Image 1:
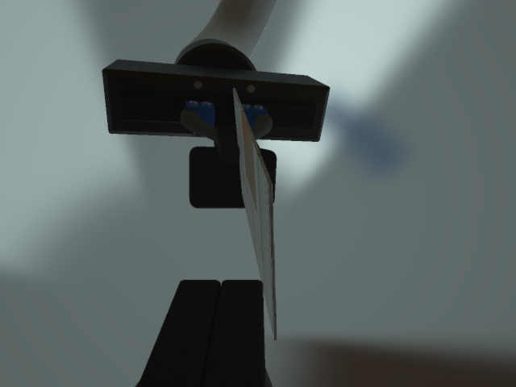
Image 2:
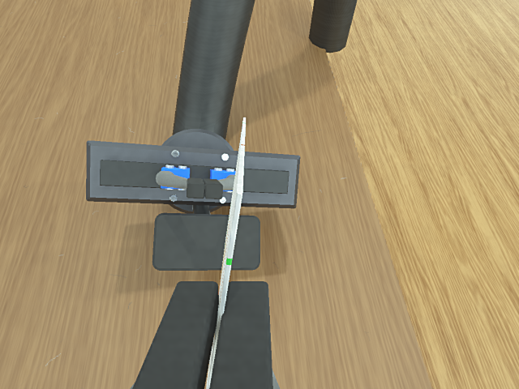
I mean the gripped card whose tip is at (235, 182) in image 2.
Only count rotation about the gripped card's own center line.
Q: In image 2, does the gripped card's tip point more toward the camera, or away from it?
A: away
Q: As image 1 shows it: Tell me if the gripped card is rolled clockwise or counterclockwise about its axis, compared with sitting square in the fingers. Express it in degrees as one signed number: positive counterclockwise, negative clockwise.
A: 9.4
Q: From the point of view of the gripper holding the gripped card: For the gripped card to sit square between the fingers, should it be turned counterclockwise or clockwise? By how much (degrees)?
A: counterclockwise, 9.4°
